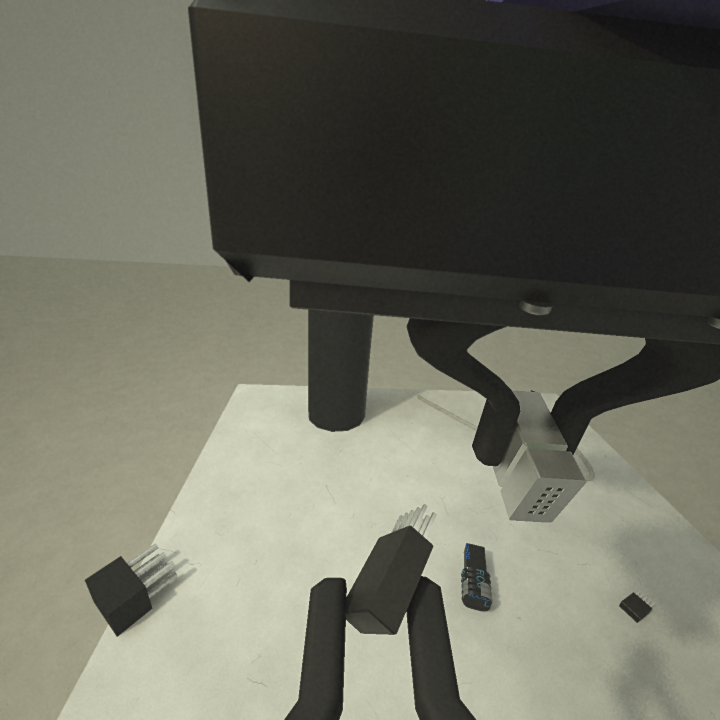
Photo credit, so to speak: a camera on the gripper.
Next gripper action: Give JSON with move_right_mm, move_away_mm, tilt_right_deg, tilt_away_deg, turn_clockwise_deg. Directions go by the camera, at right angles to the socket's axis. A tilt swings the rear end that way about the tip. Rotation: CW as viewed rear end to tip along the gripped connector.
{"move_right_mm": 28.1, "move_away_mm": 10.0, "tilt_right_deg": 28, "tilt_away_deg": 11, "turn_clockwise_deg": -23}
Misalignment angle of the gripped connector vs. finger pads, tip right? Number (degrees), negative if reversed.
+30.5
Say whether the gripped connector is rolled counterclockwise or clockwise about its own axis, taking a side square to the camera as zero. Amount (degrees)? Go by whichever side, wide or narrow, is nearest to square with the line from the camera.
clockwise, 20.7 degrees
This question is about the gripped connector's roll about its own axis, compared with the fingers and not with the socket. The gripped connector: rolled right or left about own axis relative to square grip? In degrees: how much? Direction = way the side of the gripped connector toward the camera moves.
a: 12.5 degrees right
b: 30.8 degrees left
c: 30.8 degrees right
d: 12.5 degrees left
c
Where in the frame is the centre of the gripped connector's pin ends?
[417, 514]
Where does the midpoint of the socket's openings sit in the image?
[545, 501]
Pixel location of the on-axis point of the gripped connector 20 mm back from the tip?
[374, 603]
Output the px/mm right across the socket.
4.6
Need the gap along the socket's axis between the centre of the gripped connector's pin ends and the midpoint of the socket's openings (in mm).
4 mm
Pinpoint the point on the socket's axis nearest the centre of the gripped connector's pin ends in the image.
[551, 517]
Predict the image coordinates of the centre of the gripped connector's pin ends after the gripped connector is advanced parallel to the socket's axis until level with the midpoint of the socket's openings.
[415, 499]
